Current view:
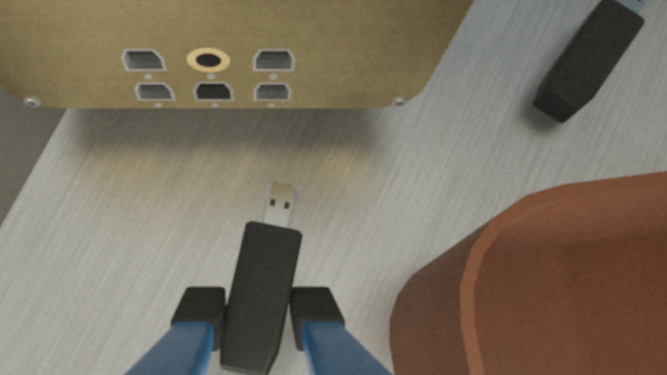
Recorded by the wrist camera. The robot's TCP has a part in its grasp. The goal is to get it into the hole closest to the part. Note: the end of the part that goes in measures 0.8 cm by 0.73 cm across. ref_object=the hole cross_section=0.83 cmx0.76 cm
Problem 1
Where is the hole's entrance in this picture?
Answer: (272, 91)
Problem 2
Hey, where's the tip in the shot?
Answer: (283, 189)
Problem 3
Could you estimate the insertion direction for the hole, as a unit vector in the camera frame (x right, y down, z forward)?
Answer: [0.00, -0.99, 0.15]
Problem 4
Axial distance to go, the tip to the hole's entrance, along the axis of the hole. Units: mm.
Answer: 26 mm
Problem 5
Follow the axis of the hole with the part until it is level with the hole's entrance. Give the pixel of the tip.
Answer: (282, 92)
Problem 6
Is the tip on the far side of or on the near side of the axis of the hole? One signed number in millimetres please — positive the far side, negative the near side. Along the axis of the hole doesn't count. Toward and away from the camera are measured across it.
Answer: 0
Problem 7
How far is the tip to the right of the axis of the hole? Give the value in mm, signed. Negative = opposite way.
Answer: 3
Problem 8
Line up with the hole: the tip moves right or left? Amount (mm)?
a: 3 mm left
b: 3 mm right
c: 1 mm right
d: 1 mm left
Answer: a
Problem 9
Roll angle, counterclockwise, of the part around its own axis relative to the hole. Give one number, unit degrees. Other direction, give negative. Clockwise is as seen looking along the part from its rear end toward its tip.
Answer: 0
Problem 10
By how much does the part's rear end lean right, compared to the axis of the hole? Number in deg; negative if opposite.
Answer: -12
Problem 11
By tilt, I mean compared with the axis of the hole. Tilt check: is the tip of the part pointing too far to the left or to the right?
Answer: right
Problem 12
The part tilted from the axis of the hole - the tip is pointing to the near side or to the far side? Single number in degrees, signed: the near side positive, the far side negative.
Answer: -7
